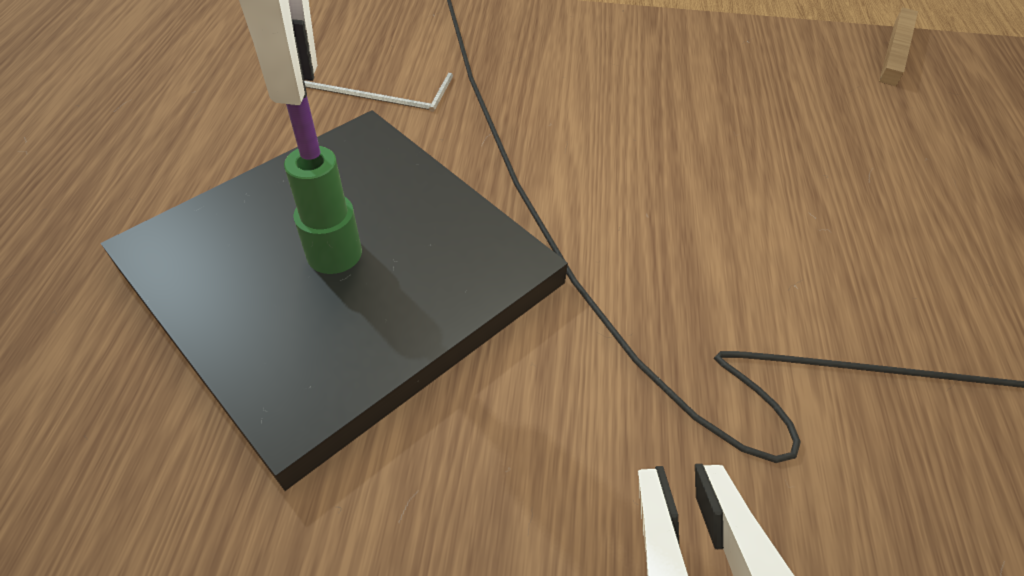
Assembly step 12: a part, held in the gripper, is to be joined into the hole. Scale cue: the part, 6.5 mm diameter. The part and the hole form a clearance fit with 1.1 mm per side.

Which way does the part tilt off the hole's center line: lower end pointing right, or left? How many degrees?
0°
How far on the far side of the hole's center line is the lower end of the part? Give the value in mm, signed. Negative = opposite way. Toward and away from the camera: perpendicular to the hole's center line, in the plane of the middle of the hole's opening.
+1
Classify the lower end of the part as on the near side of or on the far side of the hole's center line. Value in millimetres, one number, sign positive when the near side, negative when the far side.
-1
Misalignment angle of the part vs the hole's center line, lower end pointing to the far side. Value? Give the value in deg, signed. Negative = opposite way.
0
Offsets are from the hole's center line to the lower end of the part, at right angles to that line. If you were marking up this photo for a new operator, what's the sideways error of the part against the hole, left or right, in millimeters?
Right, 1 mm
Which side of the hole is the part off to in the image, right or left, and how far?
Right, 1 mm
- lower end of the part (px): (310, 152)
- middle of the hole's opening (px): (309, 160)
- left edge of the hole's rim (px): (296, 163)
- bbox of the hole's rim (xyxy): [296, 152, 323, 169]
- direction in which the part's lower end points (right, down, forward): [-0.03, 0.63, 0.77]
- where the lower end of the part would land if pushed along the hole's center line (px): (311, 159)
